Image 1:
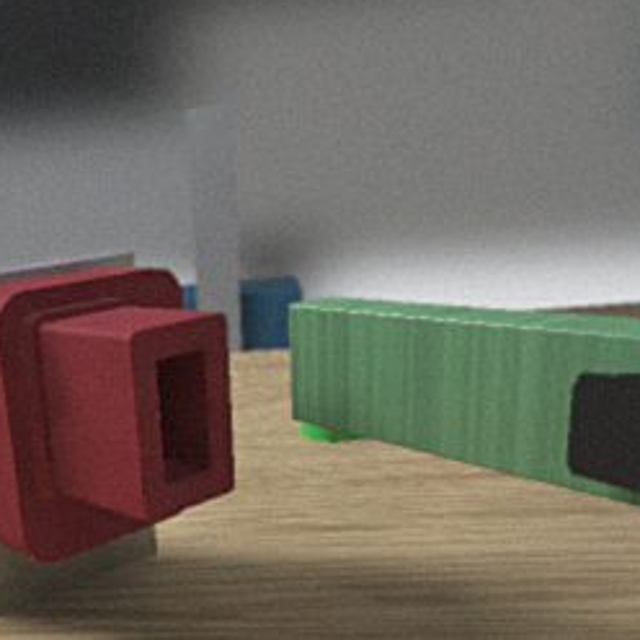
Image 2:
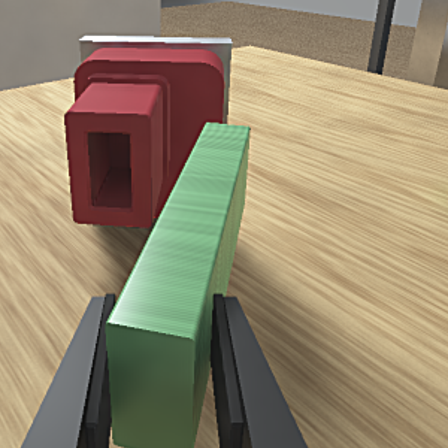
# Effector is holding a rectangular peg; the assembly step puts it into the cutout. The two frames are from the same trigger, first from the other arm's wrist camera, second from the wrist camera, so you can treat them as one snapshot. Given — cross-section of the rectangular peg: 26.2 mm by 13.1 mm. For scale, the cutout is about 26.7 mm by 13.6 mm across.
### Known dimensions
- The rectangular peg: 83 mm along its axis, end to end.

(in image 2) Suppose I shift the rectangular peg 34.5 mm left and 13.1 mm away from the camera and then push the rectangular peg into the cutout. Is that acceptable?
No. Swing the rectangular peg's rear end 8° right, pivoting on its tip. Then make that move, and push it straight in.
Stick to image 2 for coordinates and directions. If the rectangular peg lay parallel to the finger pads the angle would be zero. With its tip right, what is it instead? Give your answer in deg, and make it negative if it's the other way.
14
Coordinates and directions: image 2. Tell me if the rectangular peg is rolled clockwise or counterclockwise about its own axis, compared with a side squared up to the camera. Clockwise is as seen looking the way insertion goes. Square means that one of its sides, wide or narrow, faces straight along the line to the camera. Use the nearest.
Counterclockwise
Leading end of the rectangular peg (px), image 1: (312, 358)
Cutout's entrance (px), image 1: (187, 417)
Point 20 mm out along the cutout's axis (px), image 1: (258, 431)
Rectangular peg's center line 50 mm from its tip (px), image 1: (503, 389)
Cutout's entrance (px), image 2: (109, 172)
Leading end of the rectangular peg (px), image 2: (225, 165)
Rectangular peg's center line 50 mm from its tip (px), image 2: (193, 264)
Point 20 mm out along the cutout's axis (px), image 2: (95, 204)
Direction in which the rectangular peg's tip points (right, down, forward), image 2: [0.25, -0.39, 0.89]
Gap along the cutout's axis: 3.2 mm
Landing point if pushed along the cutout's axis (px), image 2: (225, 160)
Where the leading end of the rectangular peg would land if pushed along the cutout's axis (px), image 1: (301, 357)
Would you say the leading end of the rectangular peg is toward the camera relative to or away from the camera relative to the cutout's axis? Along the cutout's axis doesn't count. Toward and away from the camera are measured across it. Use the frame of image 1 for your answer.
Away
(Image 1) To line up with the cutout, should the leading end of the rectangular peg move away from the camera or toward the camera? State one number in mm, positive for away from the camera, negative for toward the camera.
-33.1
